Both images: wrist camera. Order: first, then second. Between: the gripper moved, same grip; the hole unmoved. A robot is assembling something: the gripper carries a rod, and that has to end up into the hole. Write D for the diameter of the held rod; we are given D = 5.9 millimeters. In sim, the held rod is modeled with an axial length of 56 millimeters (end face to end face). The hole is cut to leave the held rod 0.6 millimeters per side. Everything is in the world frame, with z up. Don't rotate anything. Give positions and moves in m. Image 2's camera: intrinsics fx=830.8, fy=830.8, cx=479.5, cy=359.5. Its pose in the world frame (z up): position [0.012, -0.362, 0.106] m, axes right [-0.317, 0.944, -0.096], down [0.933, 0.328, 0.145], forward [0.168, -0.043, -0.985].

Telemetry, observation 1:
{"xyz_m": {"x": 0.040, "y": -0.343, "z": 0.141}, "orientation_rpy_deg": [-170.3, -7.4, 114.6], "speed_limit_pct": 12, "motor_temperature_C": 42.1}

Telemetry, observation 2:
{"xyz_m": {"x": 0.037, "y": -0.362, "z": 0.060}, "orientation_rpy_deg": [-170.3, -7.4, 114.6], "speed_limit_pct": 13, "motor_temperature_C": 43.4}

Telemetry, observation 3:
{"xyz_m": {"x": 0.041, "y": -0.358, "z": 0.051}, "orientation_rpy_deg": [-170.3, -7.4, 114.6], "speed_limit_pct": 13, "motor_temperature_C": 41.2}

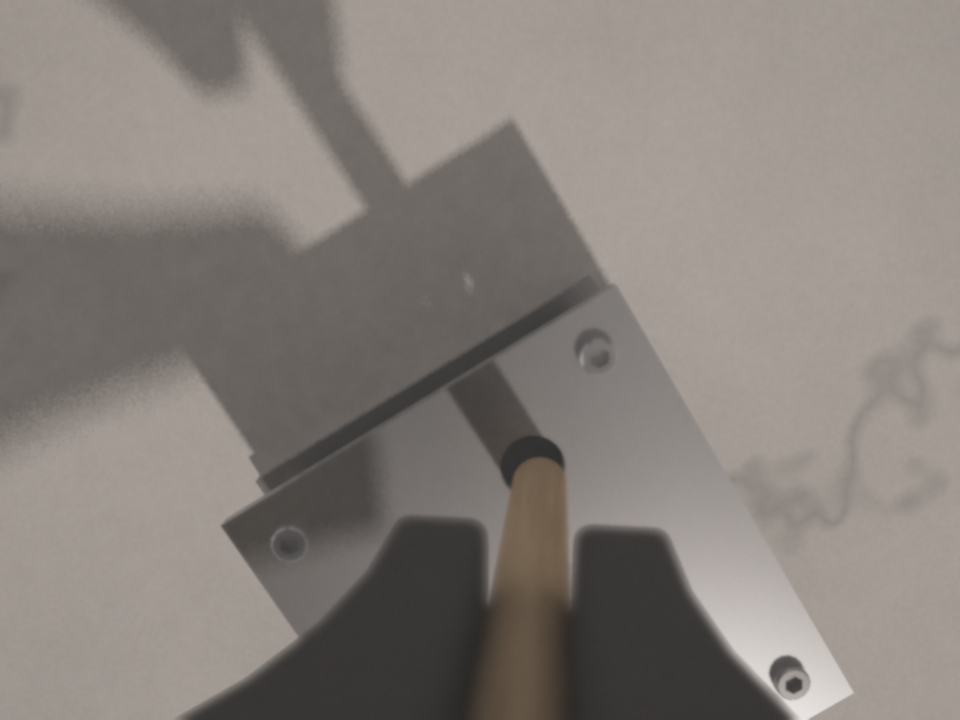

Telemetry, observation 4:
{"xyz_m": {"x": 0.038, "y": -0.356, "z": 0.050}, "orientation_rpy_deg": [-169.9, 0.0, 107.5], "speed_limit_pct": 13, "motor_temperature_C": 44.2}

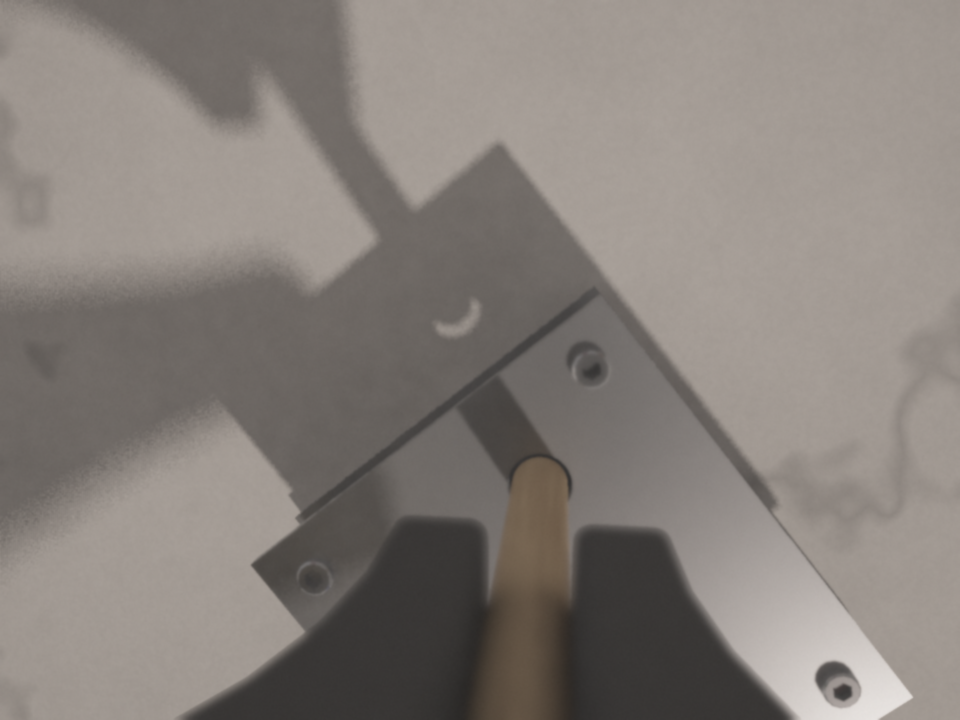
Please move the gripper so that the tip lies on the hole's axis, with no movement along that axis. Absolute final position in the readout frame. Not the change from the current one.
{"x": 0.038, "y": -0.356, "z": 0.050}
